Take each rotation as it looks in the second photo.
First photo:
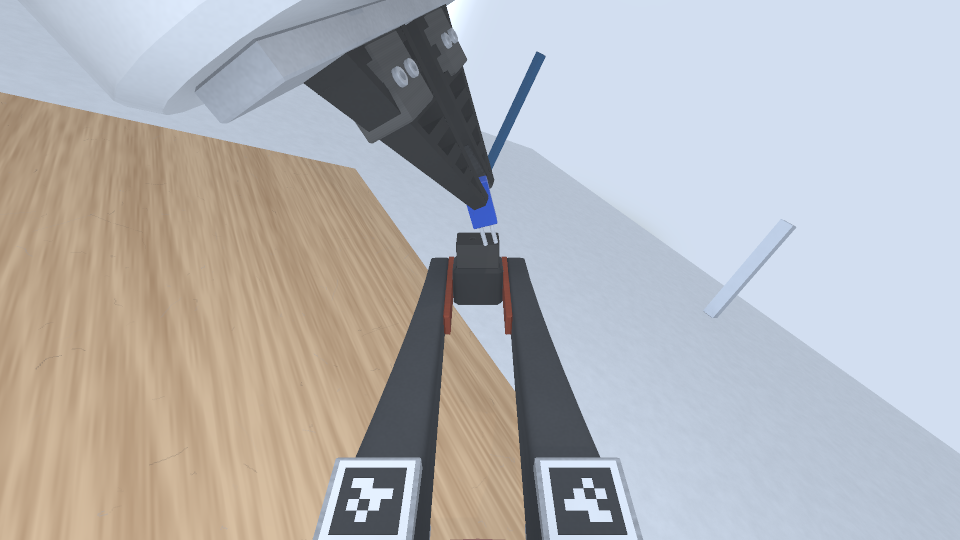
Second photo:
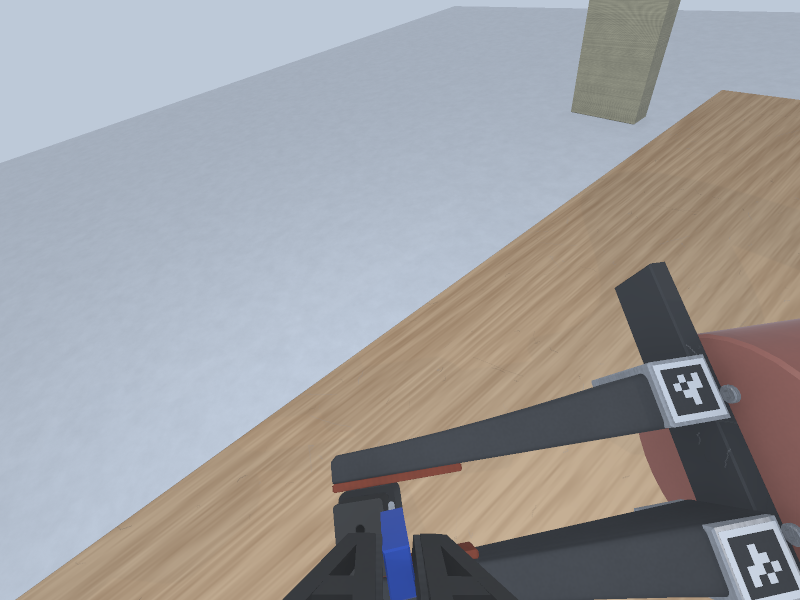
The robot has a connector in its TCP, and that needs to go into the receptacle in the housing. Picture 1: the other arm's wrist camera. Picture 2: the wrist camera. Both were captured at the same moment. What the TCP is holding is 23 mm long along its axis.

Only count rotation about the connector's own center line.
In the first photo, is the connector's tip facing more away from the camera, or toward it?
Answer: Away
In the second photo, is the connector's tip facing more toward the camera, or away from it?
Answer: Away
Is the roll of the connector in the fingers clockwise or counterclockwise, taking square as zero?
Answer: Counterclockwise
